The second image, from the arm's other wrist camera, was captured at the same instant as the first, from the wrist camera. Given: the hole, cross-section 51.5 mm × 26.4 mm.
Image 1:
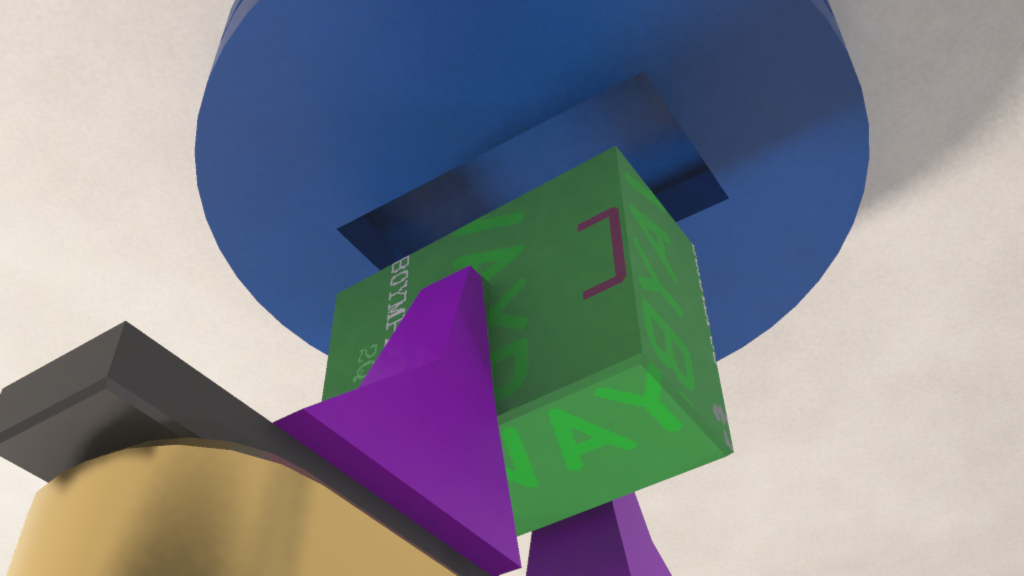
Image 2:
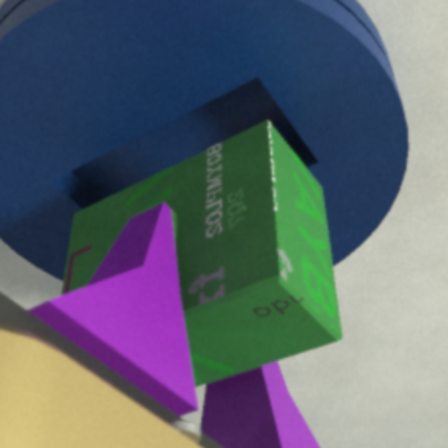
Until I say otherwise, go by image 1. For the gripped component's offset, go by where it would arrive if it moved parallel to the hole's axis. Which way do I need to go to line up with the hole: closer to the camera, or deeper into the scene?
Closer to the camera.
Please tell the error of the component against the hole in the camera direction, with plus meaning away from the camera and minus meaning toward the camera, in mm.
+1.5 mm
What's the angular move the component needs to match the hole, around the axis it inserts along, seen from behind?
2 degrees clockwise
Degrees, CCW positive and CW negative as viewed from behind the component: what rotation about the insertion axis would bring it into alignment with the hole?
-2°
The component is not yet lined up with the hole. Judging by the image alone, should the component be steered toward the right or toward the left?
Toward the right
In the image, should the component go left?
No
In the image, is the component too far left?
Yes
